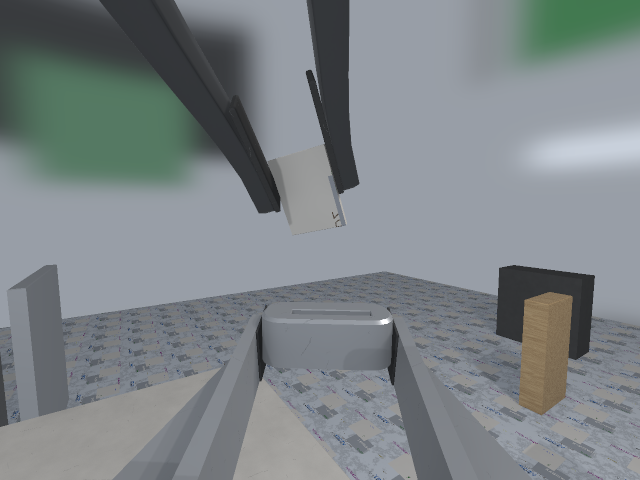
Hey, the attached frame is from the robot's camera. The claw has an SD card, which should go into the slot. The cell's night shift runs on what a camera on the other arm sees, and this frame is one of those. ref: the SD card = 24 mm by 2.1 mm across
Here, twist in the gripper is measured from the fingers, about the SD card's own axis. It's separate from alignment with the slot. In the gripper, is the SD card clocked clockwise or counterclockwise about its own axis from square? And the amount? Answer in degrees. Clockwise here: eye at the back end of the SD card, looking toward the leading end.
17 deg clockwise
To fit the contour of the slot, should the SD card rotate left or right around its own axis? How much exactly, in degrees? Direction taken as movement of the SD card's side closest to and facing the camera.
17 deg right
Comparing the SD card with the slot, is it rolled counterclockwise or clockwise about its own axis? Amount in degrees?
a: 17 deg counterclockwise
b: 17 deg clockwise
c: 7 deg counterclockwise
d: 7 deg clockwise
b
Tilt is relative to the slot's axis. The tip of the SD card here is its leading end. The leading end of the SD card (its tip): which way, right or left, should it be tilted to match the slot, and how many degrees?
Left, 17°
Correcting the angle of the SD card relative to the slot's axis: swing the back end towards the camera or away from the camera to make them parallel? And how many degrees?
12 deg away
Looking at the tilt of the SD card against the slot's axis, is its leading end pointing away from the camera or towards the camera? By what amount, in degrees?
12 deg away
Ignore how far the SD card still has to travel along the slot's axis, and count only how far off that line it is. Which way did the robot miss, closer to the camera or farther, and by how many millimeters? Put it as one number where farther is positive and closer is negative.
+29 mm
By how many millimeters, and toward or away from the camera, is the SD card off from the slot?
29 mm away from the camera.
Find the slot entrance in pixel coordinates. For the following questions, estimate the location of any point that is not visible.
(331, 312)
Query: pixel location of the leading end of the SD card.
(319, 229)
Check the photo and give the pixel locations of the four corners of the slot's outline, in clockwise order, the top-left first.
(292, 309), (369, 310), (371, 315), (291, 313)
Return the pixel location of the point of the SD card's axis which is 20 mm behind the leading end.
(304, 183)
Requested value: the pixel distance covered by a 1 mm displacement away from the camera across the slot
1.1
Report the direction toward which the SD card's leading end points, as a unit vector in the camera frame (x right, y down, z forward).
[0.29, 0.90, 0.32]
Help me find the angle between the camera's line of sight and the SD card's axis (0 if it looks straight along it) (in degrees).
73
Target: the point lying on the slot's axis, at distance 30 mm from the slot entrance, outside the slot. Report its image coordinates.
(332, 221)
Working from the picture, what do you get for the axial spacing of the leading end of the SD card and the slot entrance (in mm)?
24
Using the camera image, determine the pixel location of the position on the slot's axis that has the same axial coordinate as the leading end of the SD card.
(332, 239)
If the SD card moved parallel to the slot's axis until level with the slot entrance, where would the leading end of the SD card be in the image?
(318, 286)
